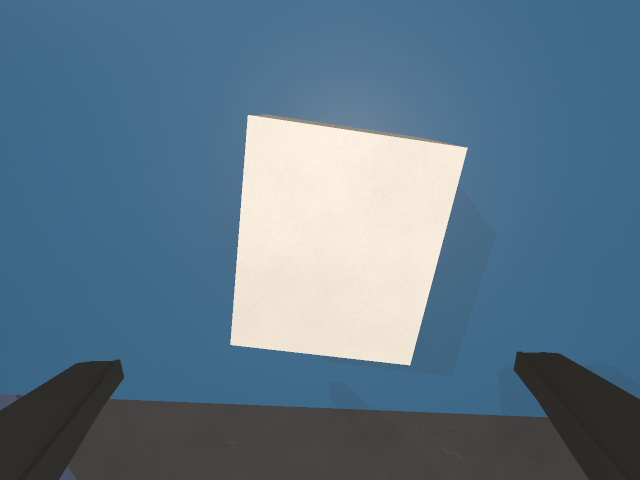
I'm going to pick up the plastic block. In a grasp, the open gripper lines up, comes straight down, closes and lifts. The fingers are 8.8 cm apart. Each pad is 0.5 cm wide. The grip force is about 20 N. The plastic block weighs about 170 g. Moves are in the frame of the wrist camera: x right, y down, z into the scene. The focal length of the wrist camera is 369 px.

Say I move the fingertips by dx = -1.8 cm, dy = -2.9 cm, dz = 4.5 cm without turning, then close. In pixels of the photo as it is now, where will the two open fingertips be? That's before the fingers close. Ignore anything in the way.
[139, 237] and [393, 233]

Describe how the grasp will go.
A finger hits the plastic block on the way in.
